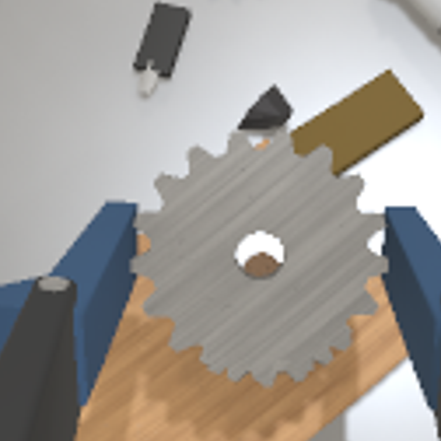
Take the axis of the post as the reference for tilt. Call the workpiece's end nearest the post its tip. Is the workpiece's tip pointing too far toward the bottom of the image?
No
